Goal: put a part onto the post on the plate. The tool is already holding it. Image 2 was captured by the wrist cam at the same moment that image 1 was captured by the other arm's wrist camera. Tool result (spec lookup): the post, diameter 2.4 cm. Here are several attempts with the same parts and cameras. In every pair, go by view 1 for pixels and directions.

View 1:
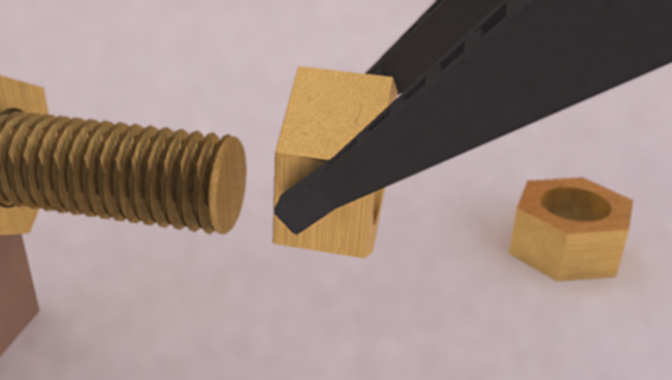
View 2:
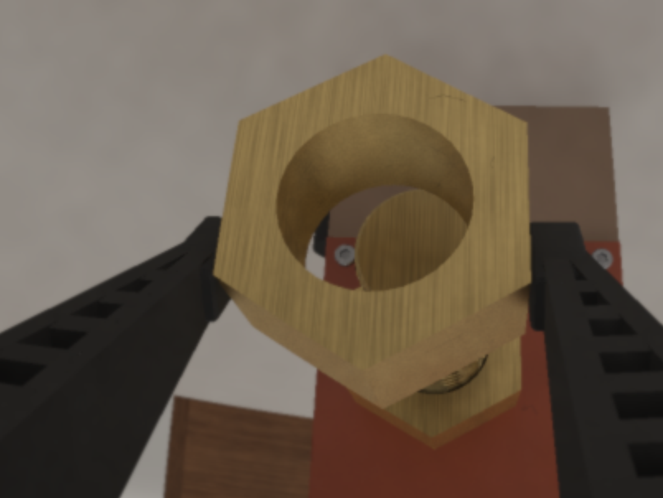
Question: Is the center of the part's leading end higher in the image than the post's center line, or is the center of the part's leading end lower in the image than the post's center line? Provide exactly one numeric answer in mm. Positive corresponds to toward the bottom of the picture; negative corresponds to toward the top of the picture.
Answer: -8
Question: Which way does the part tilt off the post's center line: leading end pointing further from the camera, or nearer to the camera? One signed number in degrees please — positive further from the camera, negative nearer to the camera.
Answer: -3
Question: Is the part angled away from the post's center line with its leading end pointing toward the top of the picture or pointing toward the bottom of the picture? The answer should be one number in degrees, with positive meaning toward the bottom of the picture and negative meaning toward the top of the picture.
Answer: -1
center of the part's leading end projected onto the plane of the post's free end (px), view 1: (236, 151)
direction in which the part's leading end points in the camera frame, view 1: [-0.97, -0.16, 0.16]
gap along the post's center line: 14 mm

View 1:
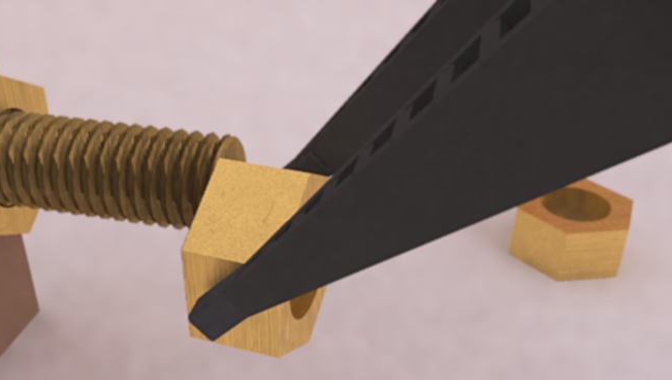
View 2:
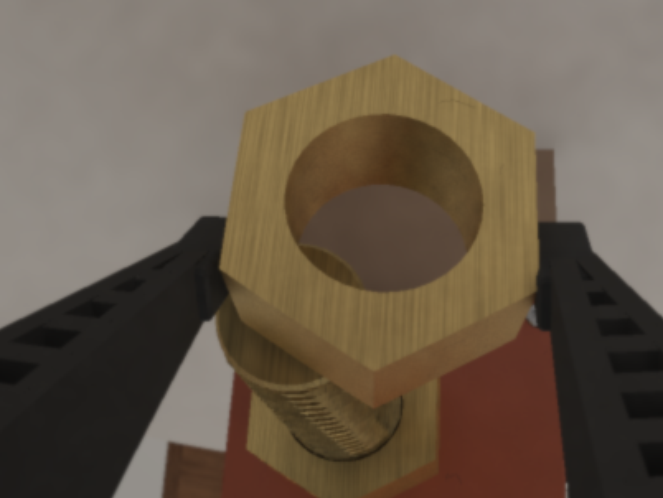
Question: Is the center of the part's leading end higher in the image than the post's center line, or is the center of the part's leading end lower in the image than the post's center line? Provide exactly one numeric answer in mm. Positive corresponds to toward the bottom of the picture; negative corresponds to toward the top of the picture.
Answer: 14
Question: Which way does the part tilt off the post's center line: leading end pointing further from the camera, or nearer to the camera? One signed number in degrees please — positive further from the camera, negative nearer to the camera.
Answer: 5
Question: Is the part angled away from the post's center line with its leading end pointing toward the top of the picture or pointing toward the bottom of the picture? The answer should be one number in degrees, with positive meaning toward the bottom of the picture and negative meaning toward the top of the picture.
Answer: -3
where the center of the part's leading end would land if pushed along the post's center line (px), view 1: (215, 245)
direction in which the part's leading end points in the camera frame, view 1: [-0.94, -0.19, 0.29]
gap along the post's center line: 2 mm

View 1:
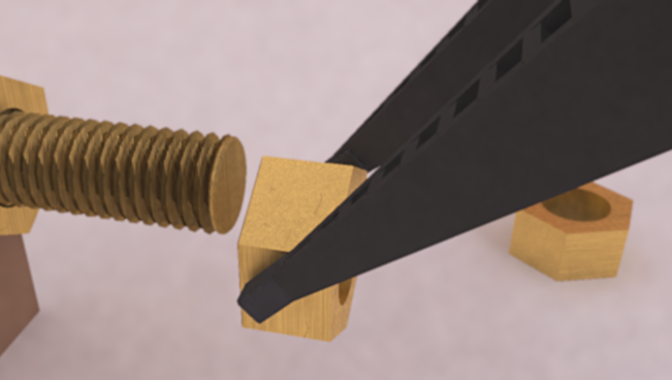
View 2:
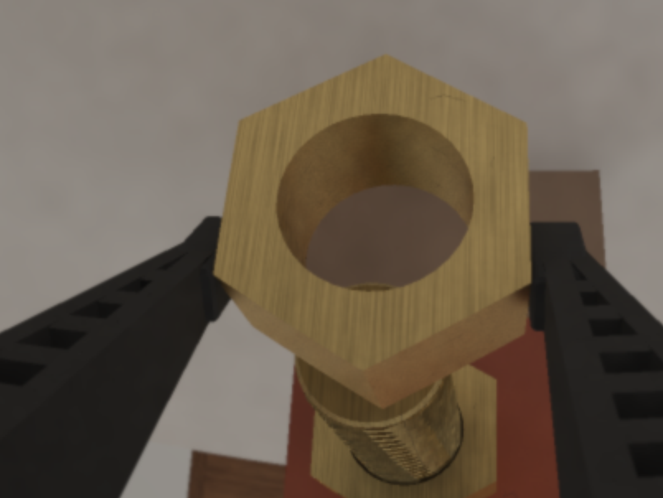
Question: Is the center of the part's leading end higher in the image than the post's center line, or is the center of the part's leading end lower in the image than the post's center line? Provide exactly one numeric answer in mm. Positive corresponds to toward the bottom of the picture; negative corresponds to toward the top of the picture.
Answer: 12
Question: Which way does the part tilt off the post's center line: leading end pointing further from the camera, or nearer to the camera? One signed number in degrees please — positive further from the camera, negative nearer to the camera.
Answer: 0
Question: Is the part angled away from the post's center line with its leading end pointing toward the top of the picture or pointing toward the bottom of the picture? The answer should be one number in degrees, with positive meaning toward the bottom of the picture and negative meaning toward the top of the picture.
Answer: 0
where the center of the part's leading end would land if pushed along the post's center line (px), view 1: (230, 235)
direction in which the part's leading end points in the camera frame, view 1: [-0.97, -0.14, 0.21]
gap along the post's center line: 9 mm

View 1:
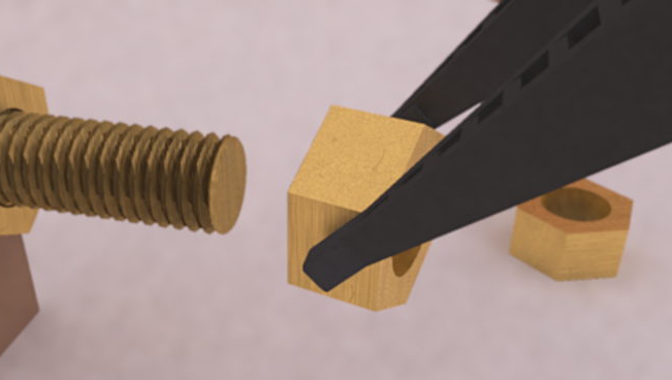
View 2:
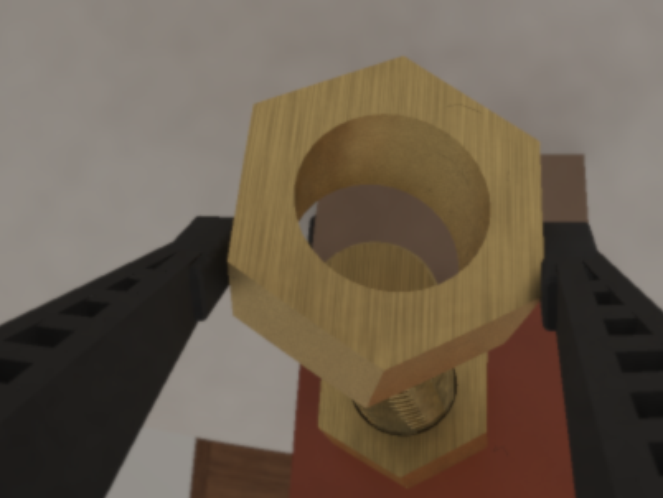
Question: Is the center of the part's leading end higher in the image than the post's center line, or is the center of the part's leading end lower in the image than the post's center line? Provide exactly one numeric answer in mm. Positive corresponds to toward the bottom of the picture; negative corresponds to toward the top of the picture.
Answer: 0
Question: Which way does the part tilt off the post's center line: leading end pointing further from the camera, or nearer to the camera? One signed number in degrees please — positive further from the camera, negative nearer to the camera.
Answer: 11
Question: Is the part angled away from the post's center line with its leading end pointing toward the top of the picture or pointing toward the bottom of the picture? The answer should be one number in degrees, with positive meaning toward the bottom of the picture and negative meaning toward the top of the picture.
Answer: -7
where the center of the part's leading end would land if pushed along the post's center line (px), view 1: (227, 184)
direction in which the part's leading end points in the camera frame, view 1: [-0.88, -0.27, 0.39]
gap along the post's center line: 24 mm

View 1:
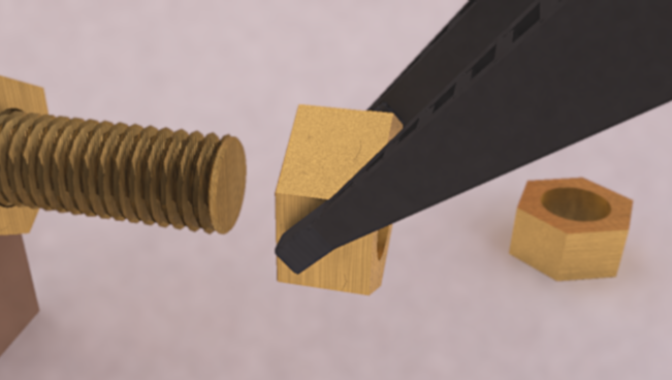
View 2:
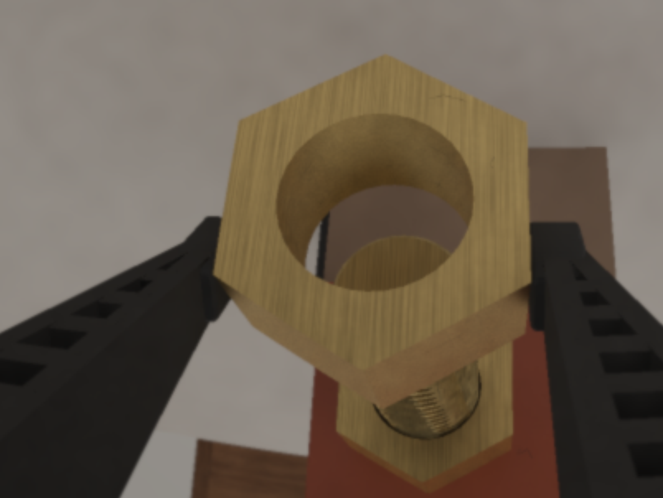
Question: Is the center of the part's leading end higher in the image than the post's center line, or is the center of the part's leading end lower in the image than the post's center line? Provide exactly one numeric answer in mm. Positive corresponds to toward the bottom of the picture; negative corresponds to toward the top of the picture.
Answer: 0
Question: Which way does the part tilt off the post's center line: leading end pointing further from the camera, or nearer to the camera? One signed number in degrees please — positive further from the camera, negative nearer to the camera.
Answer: 0
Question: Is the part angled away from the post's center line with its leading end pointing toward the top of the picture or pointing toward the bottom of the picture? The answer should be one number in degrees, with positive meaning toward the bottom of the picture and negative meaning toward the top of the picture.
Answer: 0
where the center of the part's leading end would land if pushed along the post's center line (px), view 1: (232, 186)
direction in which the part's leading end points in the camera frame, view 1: [-0.97, -0.14, 0.21]
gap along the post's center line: 16 mm
